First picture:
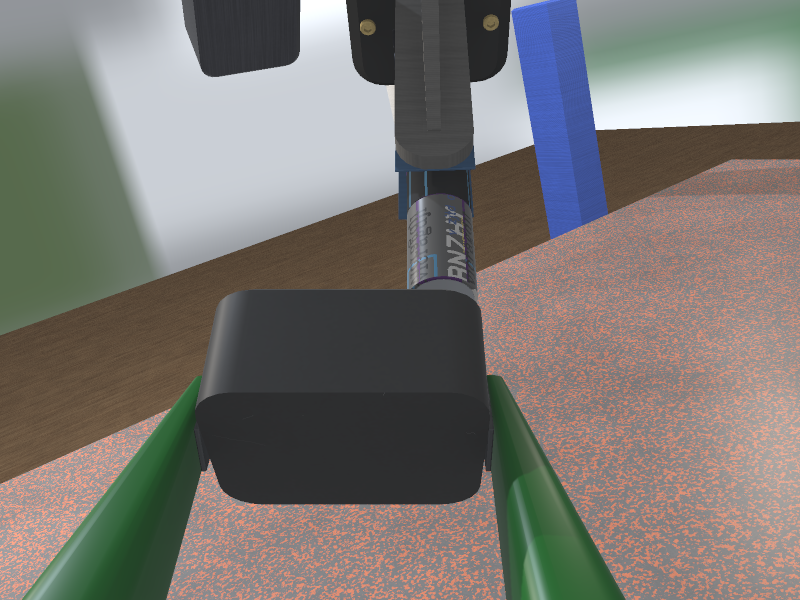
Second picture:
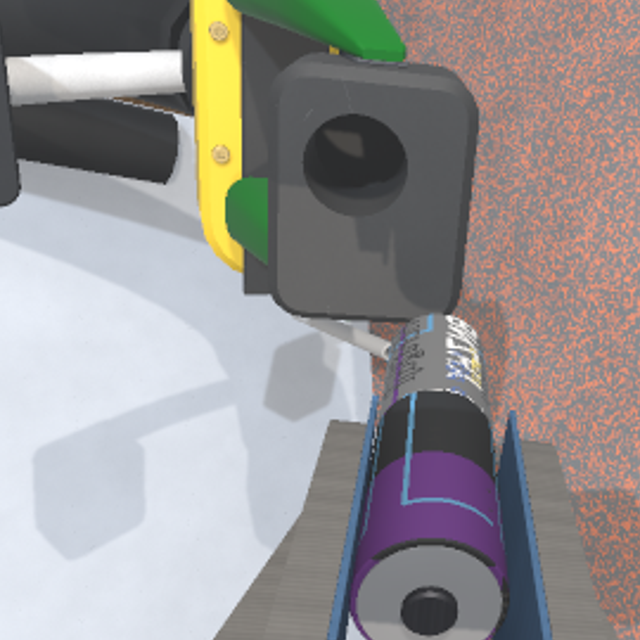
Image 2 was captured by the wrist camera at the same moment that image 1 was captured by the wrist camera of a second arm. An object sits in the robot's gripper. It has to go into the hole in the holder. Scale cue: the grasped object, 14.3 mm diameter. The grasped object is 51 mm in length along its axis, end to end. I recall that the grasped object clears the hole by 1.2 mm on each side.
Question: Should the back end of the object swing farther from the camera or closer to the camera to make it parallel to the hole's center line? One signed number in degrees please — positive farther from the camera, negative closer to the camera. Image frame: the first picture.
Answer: 3

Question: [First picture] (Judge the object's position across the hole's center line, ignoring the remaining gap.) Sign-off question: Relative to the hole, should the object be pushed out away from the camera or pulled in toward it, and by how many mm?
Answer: In toward the camera, 13.3 mm
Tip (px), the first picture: (442, 300)
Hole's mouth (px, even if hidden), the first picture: (314, 336)
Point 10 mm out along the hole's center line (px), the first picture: (319, 293)
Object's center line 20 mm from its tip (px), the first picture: (439, 227)
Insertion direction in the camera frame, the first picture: [0.00, 0.74, -0.67]
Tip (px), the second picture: (437, 357)
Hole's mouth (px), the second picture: (355, 166)
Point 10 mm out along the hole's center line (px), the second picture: (352, 181)
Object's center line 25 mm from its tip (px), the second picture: (434, 449)
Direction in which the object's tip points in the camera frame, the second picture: [-0.06, -0.38, 0.92]
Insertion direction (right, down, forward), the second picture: [-0.12, -0.39, 0.91]
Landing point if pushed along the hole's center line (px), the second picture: (431, 304)
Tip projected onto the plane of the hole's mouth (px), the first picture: (446, 384)
